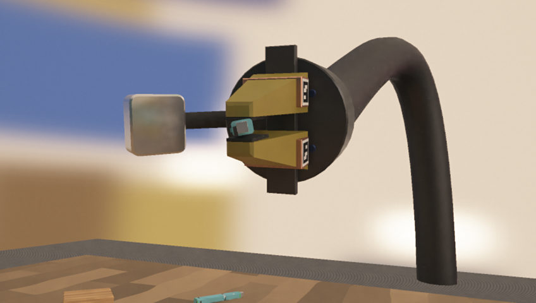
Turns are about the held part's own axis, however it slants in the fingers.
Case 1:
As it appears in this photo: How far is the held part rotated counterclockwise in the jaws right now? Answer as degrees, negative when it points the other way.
9.4
